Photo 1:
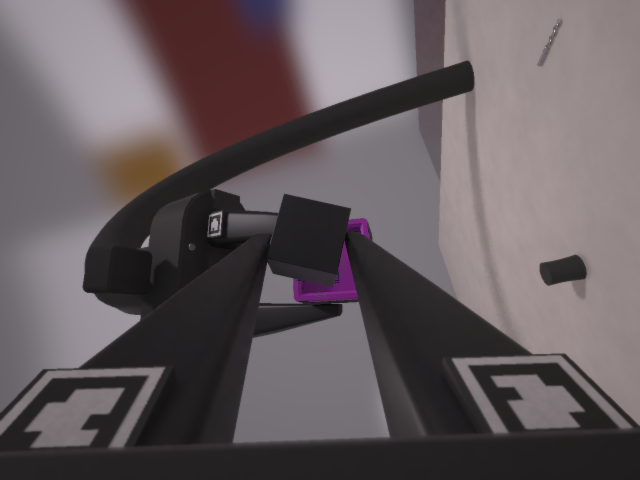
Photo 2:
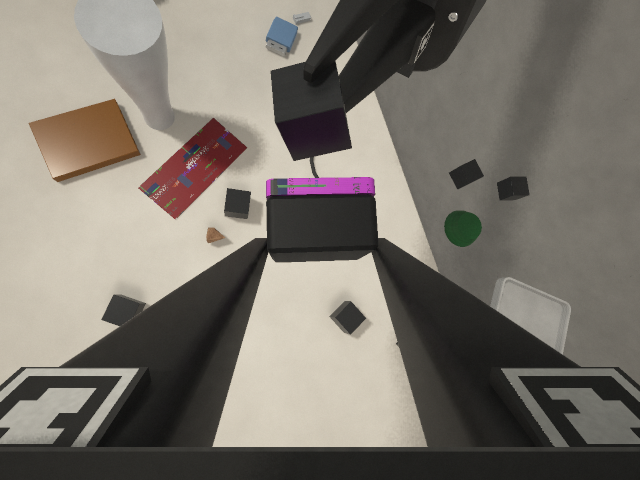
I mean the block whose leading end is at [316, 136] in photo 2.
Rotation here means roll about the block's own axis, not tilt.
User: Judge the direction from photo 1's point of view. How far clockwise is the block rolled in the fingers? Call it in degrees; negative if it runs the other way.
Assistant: 14
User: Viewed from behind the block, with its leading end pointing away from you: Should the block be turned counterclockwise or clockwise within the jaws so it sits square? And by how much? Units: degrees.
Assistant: 14° counterclockwise
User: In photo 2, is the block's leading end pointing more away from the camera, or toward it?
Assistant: toward
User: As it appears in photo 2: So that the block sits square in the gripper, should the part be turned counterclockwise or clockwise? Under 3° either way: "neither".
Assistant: clockwise
